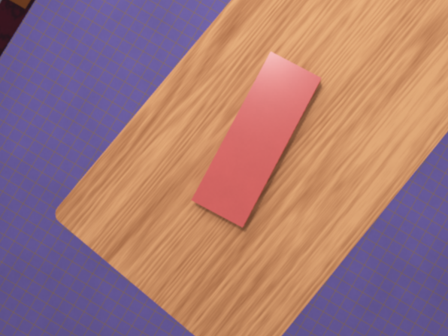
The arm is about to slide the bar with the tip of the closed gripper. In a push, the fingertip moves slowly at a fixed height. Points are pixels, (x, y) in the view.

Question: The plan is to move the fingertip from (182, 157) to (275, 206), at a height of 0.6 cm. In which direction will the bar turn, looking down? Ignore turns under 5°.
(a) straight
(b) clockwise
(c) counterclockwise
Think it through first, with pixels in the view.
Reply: In the view, it goes mostly right.
The center of mass is at (257, 139).
The push's line passes below the center of mass.
Pushing right, below the center of mass, turns it counterclockwise.
Answer: c
